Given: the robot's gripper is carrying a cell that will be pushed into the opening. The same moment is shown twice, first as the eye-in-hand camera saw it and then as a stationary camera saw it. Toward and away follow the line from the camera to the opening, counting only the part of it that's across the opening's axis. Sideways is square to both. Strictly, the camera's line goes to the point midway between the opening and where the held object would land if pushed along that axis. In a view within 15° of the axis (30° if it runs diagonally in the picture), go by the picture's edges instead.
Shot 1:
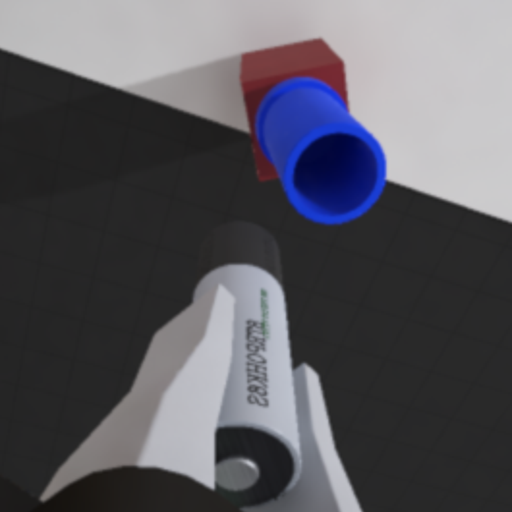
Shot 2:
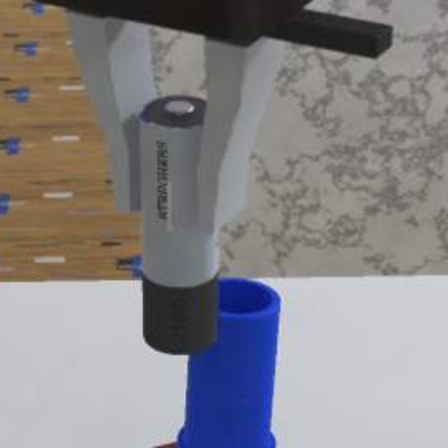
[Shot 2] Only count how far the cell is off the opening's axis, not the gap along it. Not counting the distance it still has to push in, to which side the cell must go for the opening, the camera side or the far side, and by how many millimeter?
To the far side, 28 mm.
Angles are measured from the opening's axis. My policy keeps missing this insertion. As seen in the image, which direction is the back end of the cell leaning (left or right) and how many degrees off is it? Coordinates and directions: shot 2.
Left, 3 degrees
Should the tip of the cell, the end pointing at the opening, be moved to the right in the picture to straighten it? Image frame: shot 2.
No
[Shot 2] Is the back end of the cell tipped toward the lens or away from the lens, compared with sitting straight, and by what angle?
Toward the lens, 5°
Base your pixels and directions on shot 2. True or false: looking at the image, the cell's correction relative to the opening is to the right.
True
